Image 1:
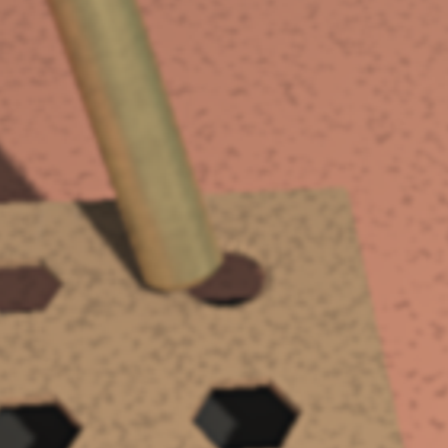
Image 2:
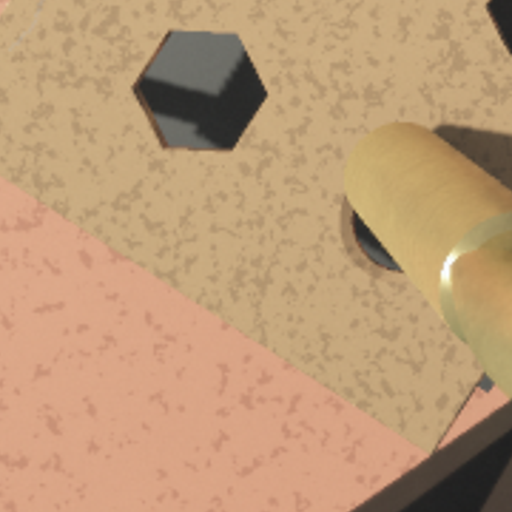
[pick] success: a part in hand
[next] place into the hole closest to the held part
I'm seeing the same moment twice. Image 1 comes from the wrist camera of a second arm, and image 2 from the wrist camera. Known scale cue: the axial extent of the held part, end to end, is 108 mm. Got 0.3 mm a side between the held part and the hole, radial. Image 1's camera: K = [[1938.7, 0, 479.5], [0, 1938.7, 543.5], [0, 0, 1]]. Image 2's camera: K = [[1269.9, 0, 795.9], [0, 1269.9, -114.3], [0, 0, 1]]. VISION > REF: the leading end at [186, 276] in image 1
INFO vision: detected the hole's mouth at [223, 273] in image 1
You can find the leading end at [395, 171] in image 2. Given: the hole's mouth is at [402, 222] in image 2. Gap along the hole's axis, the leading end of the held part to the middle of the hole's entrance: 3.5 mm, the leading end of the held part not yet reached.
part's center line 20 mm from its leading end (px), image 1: [145, 155]
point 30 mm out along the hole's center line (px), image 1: [223, 126]
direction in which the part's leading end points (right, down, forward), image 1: [0.24, 0.84, 0.48]
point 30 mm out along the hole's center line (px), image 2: [309, 300]
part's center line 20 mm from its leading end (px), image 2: [435, 210]
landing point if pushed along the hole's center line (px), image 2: [404, 165]
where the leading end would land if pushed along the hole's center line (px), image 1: [187, 292]
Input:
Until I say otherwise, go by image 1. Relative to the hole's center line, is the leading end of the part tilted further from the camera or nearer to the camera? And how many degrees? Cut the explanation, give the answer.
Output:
24° nearer
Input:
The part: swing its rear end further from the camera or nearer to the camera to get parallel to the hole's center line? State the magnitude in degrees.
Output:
24° nearer
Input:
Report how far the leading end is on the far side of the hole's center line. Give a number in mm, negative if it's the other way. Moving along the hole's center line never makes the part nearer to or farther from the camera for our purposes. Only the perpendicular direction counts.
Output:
-4
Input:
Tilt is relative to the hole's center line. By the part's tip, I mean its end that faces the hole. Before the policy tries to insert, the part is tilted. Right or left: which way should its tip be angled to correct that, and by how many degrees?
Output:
Left, 17 degrees
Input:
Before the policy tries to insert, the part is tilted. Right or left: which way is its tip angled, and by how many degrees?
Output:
Right, 17 degrees
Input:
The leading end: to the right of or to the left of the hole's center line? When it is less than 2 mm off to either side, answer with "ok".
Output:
left
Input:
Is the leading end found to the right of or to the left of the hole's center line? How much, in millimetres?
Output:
6 mm left
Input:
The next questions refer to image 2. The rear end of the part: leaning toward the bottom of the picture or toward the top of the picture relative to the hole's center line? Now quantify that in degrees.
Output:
1° down
